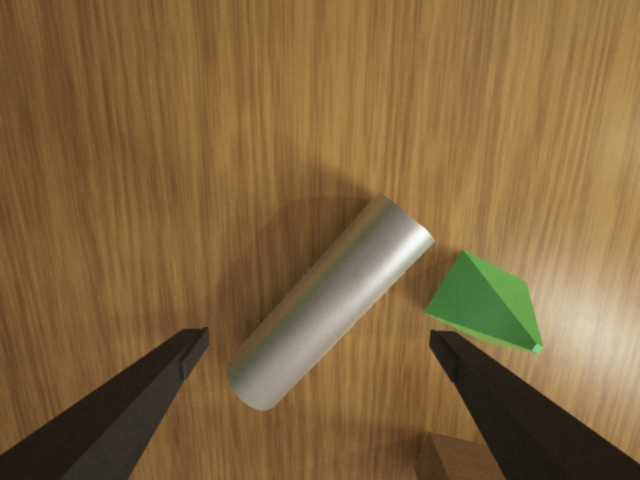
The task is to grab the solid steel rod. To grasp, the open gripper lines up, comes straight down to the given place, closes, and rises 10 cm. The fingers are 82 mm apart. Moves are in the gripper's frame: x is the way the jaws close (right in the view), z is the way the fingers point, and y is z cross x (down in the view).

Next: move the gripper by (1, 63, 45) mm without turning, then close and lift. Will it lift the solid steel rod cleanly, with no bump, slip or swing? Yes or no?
No

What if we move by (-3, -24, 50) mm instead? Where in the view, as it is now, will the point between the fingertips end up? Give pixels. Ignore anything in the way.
(313, 242)

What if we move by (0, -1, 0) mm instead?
(319, 332)

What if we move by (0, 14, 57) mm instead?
(319, 304)
